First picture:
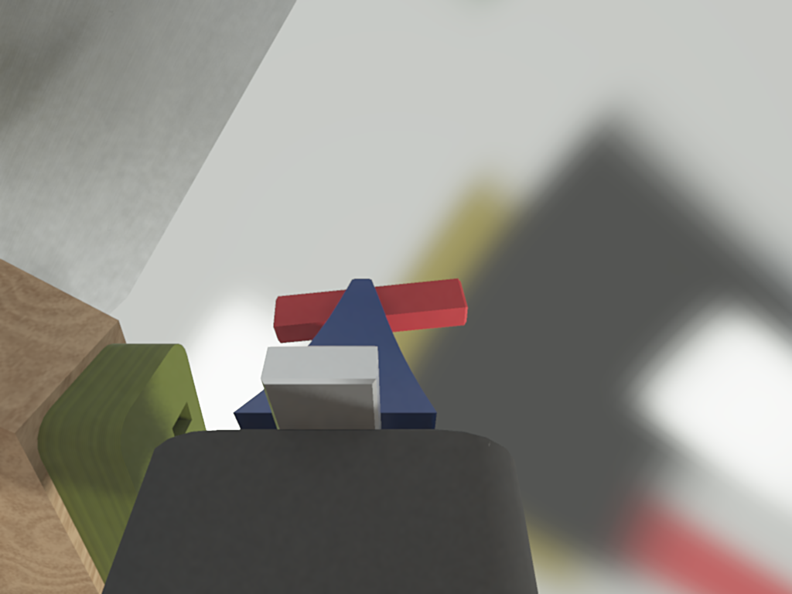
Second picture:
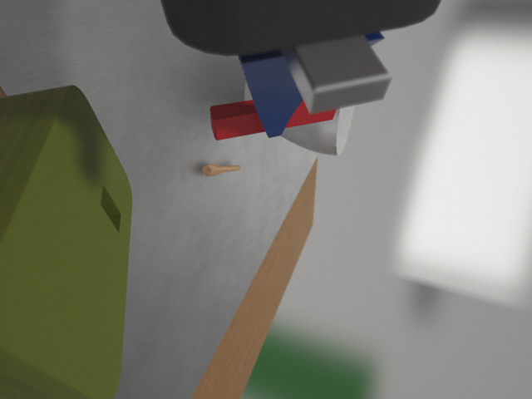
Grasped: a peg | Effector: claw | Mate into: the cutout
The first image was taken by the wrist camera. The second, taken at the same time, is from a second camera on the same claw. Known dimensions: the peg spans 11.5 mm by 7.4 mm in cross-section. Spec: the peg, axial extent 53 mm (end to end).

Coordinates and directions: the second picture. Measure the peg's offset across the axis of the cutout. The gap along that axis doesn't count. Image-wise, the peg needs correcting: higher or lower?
Lower

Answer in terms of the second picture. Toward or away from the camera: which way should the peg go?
Toward the camera

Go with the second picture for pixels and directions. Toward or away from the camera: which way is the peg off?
Away from the camera

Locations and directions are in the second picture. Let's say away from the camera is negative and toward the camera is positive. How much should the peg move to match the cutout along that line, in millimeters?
+32.1 mm

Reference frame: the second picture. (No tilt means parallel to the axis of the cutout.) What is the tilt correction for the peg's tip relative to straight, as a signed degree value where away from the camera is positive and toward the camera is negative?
+6°
